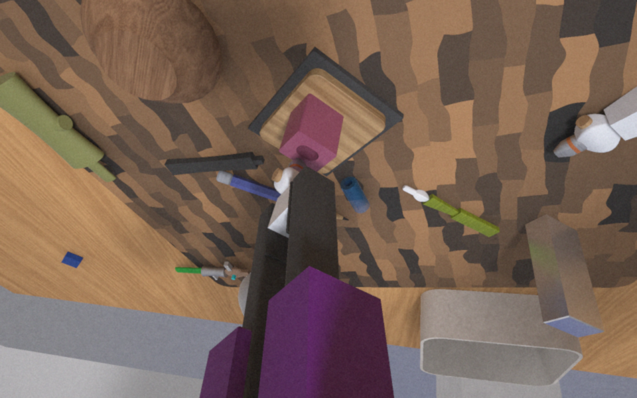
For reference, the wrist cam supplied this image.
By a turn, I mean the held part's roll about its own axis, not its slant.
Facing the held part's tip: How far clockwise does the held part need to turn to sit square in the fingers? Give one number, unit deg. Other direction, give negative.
0
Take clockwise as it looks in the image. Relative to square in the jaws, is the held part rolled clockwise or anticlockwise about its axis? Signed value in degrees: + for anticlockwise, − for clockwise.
0
